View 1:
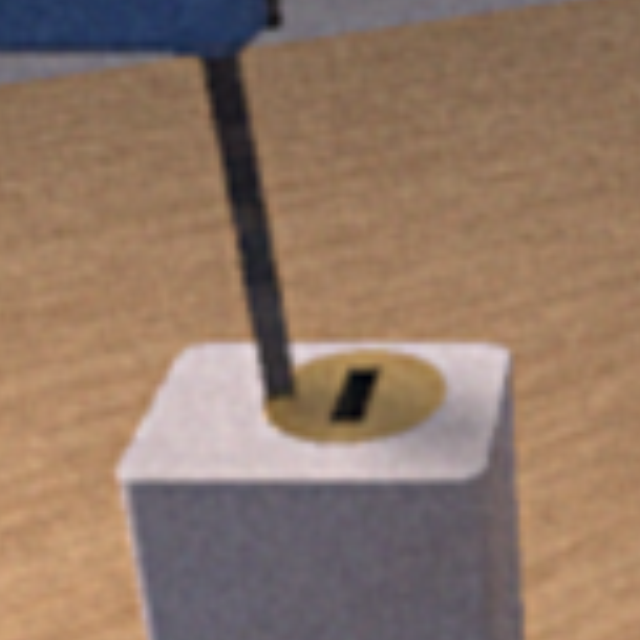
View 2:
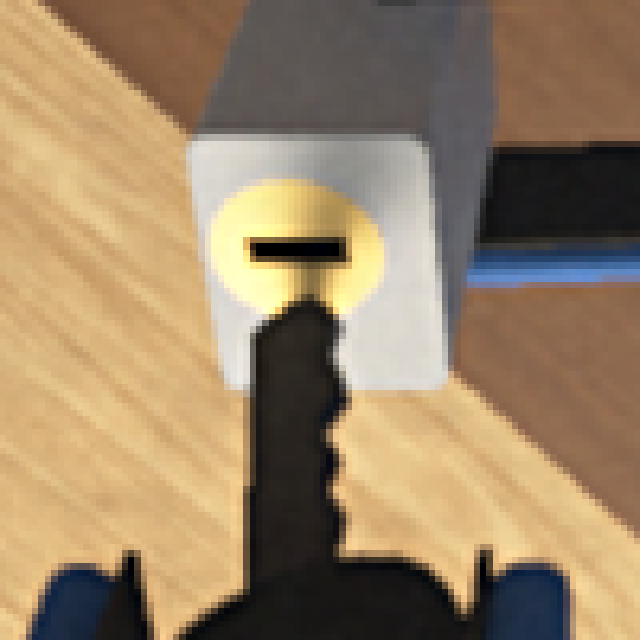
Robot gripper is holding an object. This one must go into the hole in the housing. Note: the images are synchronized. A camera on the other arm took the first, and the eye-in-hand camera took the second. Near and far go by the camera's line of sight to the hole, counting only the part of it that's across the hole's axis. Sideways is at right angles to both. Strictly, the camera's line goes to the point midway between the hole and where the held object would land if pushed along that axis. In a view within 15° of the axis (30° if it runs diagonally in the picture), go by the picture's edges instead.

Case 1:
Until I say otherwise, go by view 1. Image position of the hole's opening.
(355, 395)
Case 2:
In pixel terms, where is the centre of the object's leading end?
(281, 388)
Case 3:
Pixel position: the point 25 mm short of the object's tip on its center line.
(232, 121)
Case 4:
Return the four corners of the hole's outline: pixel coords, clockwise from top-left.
(348, 366), (382, 366), (363, 425), (326, 425)
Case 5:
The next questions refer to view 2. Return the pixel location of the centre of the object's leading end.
(301, 308)
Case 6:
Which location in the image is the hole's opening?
(297, 250)
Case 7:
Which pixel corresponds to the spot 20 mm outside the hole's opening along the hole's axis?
(249, 407)
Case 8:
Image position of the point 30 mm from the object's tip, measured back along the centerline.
(302, 556)
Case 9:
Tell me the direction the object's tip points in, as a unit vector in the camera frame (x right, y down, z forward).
[-0.21, -0.50, 0.84]
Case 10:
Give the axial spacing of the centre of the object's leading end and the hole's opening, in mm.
0.4 mm
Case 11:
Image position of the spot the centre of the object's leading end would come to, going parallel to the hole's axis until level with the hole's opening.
(302, 305)
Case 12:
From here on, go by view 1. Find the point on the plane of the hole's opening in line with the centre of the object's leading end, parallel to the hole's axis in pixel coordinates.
(281, 393)
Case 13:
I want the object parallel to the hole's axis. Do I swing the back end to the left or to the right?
Right
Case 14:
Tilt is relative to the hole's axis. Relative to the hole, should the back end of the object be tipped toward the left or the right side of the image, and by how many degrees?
Toward the right side, 2 degrees
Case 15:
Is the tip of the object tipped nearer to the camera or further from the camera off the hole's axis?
Further
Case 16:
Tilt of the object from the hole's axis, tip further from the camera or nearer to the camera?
Further
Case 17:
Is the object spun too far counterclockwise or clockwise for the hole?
Counterclockwise
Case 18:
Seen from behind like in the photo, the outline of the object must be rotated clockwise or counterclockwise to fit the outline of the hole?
clockwise
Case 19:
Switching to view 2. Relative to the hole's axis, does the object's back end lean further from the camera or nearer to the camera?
Nearer
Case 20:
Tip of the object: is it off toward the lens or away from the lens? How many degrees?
Away from the lens, 4°
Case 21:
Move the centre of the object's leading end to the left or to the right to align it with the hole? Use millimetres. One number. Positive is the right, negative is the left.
-1.6
